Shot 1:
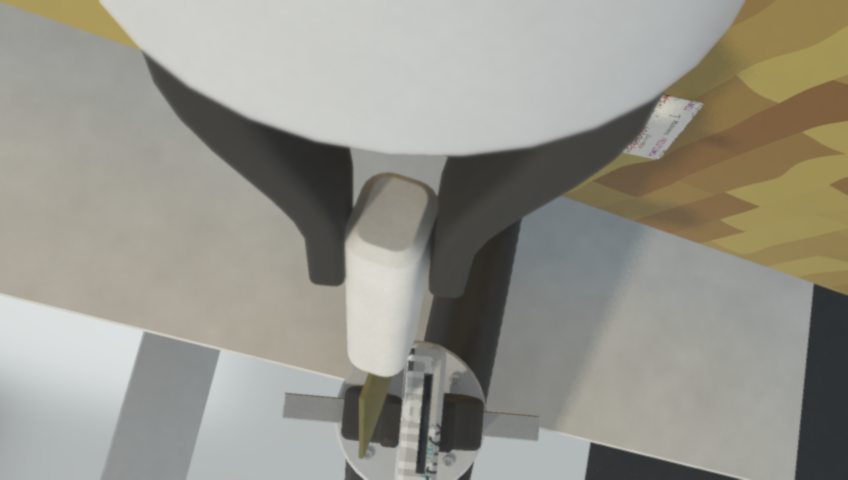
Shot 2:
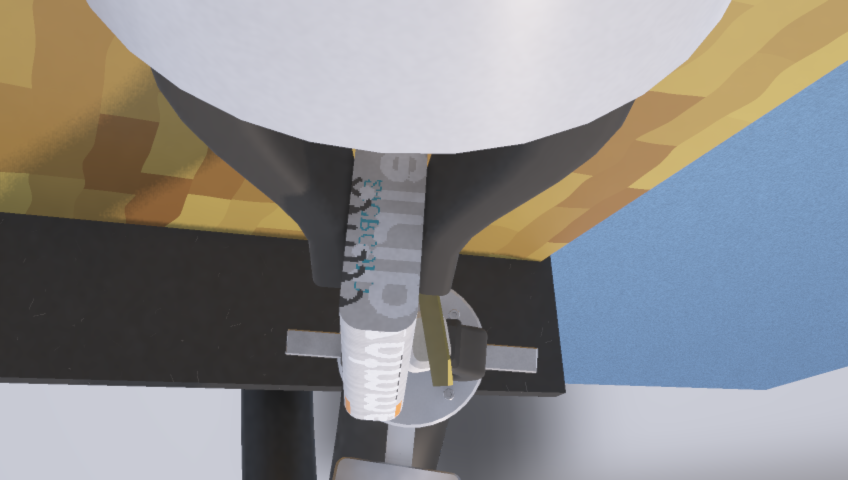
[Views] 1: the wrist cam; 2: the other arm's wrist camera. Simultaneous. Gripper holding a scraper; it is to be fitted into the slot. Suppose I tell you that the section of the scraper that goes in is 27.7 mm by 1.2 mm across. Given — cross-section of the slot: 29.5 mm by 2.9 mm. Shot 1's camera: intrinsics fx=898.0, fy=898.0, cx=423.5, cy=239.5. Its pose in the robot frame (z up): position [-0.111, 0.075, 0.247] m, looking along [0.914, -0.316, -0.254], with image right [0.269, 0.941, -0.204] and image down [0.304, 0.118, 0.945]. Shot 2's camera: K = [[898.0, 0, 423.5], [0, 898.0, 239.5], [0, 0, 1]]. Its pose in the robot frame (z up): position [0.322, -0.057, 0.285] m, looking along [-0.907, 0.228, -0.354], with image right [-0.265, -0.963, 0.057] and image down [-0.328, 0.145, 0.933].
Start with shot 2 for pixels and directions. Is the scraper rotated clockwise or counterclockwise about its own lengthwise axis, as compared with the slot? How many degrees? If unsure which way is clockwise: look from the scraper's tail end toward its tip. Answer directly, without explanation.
13.7 degrees clockwise
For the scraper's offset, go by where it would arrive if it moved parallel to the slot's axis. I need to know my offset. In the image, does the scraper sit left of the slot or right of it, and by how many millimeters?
Right of it, 14.2 mm
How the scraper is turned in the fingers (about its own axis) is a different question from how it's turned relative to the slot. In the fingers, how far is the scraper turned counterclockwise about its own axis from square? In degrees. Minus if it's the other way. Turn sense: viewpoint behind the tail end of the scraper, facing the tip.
-13.7
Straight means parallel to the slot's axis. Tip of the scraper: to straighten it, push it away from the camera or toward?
Away
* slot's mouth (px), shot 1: (424, 423)
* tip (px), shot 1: (376, 419)
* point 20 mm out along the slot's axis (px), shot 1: (427, 425)
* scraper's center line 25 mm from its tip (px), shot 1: (378, 394)
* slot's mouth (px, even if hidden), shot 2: (378, 303)
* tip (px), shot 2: (442, 321)
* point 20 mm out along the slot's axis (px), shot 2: (376, 336)
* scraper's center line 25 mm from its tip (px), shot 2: (435, 329)
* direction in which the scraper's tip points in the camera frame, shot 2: [0.05, -0.16, -0.99]
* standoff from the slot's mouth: 0.0080 m
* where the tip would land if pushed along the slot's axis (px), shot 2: (445, 307)
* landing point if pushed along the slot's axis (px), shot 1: (377, 418)
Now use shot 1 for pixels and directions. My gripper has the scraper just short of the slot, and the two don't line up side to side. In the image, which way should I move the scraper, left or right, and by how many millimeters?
Right, 14.1 mm
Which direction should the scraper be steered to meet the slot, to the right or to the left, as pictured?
It should be steered to the right.
